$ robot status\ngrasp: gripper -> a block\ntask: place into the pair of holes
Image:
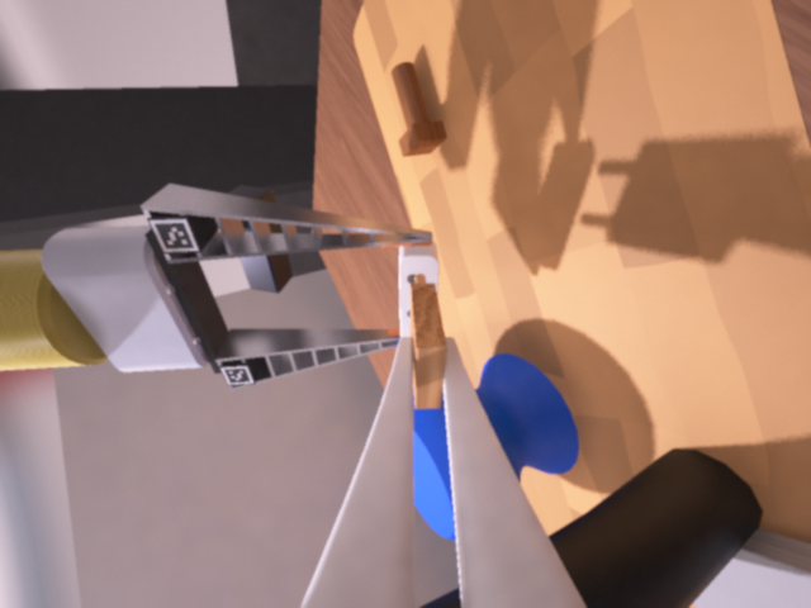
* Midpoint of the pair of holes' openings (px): [412, 297]
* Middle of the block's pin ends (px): [419, 296]
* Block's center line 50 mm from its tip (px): [428, 369]
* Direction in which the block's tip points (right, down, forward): [-0.05, -0.62, 0.78]
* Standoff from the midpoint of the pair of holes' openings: 6 mm
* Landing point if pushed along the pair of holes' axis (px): [419, 289]

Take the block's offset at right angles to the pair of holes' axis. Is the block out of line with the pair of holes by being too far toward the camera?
Yes

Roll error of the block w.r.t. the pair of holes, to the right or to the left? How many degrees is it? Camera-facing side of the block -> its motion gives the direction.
Right, 0.2°

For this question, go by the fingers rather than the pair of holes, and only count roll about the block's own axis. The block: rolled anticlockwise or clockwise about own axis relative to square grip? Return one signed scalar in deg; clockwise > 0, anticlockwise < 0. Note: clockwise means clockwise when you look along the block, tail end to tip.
0.2

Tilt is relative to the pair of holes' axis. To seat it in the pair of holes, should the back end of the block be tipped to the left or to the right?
left
